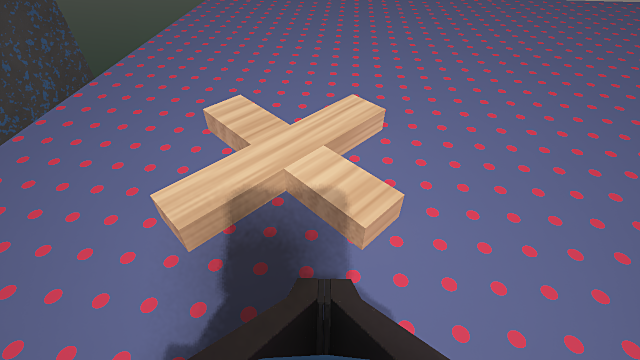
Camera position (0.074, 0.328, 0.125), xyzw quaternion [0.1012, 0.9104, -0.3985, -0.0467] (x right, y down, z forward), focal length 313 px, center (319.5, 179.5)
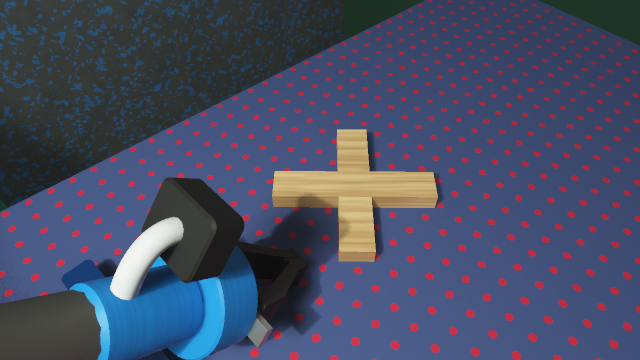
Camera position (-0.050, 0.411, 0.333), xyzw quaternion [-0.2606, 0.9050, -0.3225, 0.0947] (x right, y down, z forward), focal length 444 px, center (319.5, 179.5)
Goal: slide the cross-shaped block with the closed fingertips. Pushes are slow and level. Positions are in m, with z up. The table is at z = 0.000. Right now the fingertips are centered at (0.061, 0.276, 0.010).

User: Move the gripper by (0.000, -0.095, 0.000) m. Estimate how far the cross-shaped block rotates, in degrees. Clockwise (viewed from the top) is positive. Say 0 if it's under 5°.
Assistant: 0
